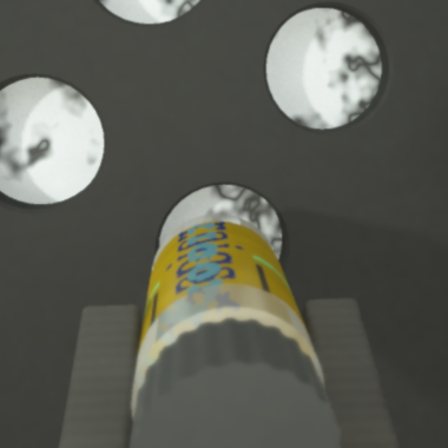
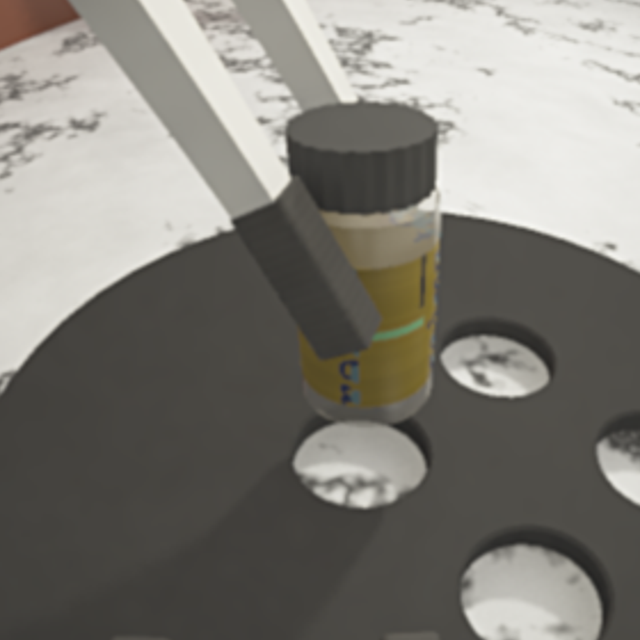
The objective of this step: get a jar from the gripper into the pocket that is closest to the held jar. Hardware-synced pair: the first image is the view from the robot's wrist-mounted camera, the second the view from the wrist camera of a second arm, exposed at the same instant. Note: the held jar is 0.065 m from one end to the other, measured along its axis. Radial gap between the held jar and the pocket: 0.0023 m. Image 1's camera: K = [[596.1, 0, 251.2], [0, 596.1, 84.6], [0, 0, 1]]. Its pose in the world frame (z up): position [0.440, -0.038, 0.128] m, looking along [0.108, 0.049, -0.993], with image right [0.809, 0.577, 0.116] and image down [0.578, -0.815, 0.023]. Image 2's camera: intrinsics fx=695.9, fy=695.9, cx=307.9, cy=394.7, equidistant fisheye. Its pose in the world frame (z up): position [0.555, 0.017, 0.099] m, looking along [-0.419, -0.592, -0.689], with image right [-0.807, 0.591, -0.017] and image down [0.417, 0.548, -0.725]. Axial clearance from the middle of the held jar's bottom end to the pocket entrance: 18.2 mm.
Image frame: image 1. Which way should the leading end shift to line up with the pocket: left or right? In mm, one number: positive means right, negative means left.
3.1
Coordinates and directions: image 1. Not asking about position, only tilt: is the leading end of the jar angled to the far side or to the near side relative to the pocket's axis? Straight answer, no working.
Near side
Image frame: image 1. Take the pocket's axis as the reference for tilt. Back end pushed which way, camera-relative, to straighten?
Toward the camera.
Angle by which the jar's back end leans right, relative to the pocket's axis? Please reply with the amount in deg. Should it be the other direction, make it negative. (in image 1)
-1
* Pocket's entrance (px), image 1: (223, 249)
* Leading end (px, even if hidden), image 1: (215, 272)
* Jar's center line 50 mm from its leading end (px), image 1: (229, 398)
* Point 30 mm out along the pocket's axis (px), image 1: (232, 289)
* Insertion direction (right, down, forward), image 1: [-0.12, -0.02, 0.99]
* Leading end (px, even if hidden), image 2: (367, 388)
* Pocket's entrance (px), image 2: (360, 450)
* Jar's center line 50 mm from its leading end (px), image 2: (363, 194)
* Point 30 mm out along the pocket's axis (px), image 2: (365, 358)
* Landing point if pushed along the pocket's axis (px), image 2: (363, 441)
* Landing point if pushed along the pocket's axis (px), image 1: (211, 249)
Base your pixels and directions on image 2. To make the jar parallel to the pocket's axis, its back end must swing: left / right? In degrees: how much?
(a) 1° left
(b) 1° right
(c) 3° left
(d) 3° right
d
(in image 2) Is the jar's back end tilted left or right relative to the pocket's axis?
Left
